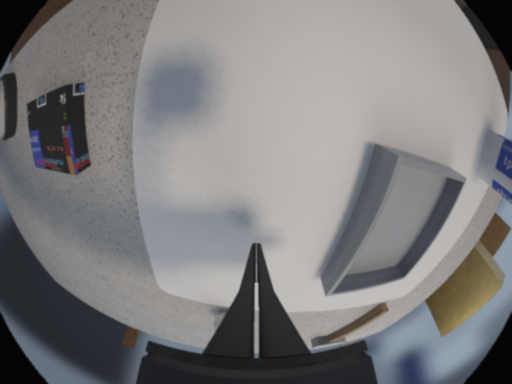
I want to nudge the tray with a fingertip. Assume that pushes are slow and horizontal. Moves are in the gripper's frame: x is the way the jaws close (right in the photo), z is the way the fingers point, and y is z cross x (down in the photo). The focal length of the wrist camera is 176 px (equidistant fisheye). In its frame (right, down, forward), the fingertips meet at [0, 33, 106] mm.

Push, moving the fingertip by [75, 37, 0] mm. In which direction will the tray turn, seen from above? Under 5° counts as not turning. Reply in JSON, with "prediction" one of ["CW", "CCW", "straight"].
{"prediction": "CCW"}
